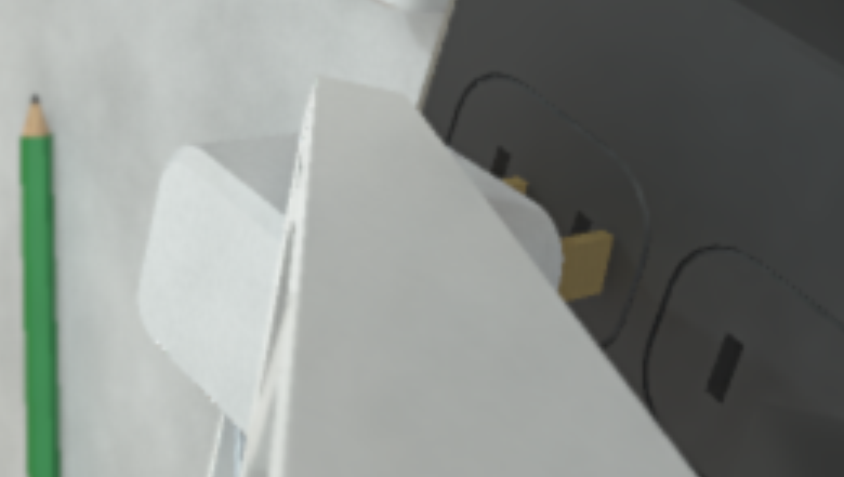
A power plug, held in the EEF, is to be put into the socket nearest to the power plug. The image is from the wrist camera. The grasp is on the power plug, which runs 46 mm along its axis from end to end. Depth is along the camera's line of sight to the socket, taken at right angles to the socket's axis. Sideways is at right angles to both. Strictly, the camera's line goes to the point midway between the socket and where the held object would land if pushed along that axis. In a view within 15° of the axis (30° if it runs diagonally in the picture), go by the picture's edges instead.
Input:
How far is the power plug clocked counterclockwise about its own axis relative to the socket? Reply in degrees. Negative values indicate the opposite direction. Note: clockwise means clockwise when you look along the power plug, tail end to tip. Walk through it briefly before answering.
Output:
Across its tip, its midline runs from (553, 259) to (566, 205)
Matched to the socket, that would run from (550, 257) to (569, 207)
So it's rolled about 8° counterclockwise
Answer: 8

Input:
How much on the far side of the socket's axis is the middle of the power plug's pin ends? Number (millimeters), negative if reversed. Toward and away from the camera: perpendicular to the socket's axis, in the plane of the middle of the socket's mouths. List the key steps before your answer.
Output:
Tip at (560, 232), socket at (534, 208)
Gap along the axis ≈ 0.4 mm
Pushed straight in, it lands at (562, 231)
Its miss has a component of 20.0 px closer to the camera
Scale that way ≈ 6.56 px/mm
Offset = 20.0 / 6.56 = 3.0 mm
Answer: -3.0

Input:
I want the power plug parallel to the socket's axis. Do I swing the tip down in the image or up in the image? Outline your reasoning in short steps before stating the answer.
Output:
Tip at (560, 232)
30 mm back along its center line: (354, 273)
If it were straight, that would be at (354, 291)
The difference has a component of 17.1 px up in the image
At about 11.18 px/mm, that's 17.1 / 11.18 = 1.5 mm
Its tail end leans asin(1.5 / 30) = 3° that way, so its tip points down in the image
Answer: up

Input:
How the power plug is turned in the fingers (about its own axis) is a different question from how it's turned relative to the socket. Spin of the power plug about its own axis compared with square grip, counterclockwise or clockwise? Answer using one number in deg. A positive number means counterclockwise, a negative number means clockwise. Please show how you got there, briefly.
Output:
Across its tip, its midline runs from (553, 259) to (566, 205)
Square in the fingers, that would run from (550, 257) to (569, 207)
So it's rolled about 8° counterclockwise
Answer: 8

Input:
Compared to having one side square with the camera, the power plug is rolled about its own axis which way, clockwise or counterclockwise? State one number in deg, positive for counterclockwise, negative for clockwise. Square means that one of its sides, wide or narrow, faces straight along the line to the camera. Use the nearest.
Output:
-35
